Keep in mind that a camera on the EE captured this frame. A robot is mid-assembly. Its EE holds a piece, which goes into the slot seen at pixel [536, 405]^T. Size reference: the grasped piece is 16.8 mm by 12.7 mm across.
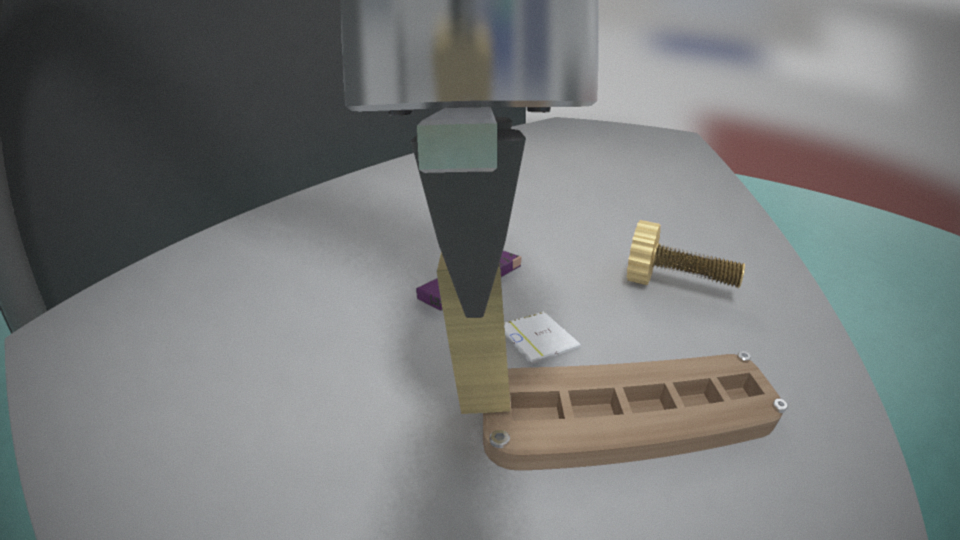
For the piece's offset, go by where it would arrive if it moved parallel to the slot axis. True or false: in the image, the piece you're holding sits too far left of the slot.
True
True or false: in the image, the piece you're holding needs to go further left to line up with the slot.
False
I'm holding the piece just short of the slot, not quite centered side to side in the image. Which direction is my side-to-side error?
Leftward.
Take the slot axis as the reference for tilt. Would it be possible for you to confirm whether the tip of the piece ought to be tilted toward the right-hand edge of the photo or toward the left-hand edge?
It ought to be tilted toward the left-hand edge.
